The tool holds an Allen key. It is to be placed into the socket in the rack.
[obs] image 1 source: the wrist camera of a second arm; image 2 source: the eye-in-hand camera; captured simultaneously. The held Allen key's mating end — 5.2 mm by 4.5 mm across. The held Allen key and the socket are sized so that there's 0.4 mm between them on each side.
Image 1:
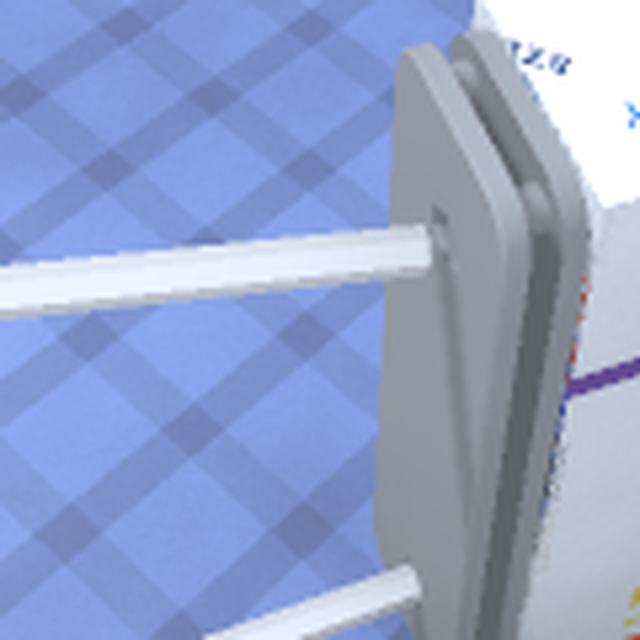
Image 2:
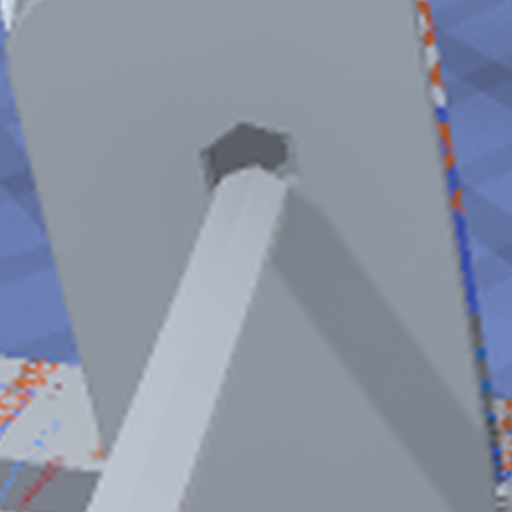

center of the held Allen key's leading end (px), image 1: (428, 249)
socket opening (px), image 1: (443, 237)
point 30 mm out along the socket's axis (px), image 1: (156, 323)
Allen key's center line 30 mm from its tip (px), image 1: (130, 280)
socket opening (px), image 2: (250, 166)
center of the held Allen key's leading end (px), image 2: (254, 194)
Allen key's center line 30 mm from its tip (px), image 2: (163, 442)
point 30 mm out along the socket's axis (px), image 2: (263, 423)
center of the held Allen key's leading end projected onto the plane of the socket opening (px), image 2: (253, 182)
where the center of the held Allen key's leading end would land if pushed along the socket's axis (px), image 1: (443, 244)
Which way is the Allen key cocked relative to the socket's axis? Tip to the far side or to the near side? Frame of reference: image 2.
far side
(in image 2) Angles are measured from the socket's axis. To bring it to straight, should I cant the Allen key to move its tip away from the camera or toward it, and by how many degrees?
Tip toward the camera, 2°
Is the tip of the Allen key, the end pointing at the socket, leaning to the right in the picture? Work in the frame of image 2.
Yes
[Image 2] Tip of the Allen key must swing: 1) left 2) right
1
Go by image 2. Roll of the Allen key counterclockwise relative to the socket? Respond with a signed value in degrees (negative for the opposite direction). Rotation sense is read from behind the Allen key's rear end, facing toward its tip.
-13
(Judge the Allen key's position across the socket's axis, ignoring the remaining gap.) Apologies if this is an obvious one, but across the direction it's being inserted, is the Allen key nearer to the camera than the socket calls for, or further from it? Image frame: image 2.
further
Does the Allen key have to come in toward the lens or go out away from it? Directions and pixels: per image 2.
in
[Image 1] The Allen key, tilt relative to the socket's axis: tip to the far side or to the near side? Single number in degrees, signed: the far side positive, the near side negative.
-3
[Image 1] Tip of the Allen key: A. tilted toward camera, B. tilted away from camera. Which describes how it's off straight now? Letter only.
A
